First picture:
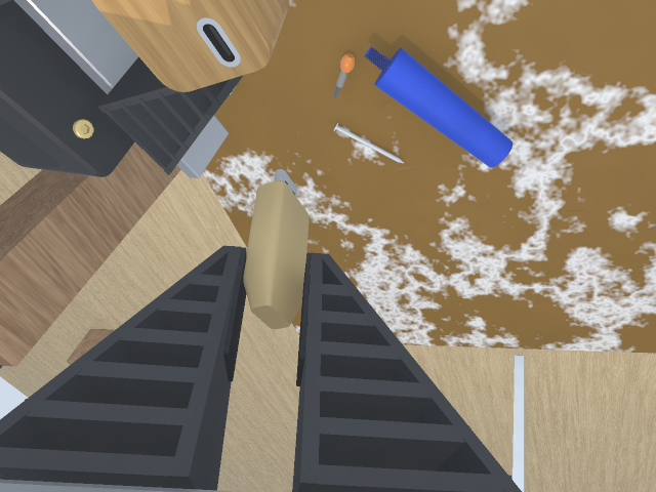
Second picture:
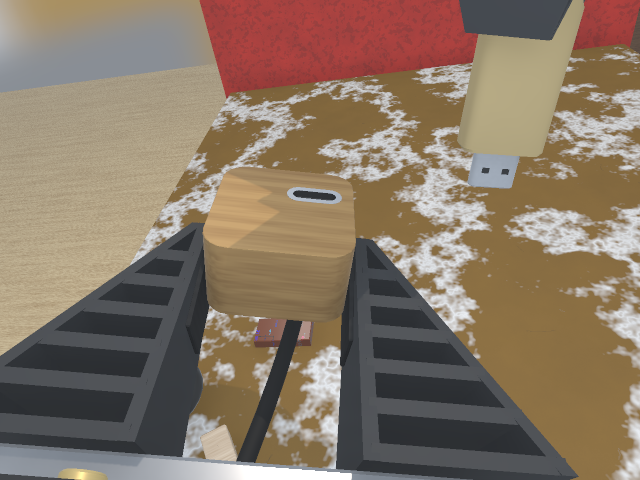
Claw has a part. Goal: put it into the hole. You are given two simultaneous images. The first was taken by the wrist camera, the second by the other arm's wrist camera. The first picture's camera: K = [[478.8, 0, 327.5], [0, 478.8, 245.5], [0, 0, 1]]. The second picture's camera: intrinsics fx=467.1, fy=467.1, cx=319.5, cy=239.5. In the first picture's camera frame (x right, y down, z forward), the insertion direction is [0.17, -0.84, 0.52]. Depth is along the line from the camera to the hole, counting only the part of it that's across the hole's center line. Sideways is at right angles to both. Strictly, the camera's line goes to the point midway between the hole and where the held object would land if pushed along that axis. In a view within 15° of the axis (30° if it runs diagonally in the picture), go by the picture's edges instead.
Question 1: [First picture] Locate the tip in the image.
[286, 180]
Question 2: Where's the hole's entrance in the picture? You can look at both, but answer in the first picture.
[219, 43]
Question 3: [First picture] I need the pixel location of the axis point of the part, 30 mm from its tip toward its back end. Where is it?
[274, 287]
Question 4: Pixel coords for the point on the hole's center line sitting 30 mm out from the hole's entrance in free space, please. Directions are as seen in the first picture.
[165, 160]
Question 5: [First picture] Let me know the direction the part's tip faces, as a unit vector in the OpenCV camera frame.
[0.03, -0.79, 0.61]
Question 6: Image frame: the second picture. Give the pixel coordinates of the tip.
[489, 185]
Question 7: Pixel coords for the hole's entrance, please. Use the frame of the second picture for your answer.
[314, 195]
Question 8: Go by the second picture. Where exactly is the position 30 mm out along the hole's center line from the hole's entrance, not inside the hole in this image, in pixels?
[331, 35]
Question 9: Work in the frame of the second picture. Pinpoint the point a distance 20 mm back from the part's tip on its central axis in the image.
[516, 74]
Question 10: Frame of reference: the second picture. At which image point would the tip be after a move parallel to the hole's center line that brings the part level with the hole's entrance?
[478, 215]
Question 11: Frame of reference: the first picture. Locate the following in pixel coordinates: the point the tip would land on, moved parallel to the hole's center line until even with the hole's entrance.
[292, 158]
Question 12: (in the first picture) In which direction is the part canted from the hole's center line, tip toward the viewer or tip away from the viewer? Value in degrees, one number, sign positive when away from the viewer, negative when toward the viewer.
9
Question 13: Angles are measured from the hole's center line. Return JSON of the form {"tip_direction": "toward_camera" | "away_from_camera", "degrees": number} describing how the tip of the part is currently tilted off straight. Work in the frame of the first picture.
{"tip_direction": "away_from_camera", "degrees": 9}
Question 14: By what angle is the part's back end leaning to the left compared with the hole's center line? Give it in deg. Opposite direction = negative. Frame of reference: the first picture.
-5
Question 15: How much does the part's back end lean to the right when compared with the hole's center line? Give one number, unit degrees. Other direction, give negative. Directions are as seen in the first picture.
5
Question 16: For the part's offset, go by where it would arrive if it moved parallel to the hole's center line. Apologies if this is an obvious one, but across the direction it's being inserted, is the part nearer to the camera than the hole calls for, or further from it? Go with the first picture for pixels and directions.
further
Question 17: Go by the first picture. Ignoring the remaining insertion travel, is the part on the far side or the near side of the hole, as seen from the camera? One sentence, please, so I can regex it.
It is on the far side.
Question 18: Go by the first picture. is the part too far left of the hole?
no
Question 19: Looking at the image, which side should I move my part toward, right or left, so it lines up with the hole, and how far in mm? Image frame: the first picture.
Left, 22.5 mm
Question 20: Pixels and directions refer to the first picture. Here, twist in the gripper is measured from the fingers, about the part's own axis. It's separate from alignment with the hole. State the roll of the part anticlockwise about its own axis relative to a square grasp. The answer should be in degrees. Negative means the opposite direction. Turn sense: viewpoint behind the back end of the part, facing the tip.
30
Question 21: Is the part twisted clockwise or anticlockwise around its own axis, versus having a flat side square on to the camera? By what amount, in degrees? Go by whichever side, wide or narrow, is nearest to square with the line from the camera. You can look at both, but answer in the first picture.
anticlockwise, 33°
